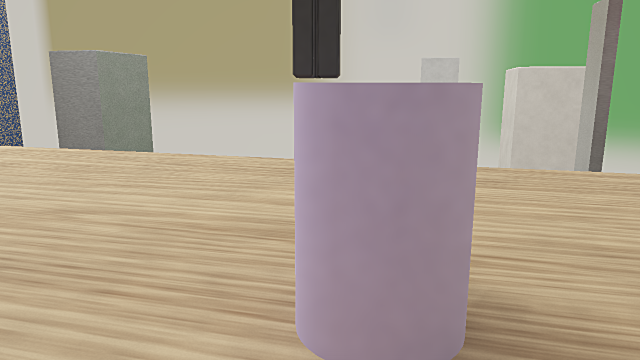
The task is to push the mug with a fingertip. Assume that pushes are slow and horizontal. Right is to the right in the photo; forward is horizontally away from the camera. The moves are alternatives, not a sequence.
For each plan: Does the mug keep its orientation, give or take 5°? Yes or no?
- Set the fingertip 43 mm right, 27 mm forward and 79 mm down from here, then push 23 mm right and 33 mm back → No
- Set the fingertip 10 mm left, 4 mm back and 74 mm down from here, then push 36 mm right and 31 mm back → Yes
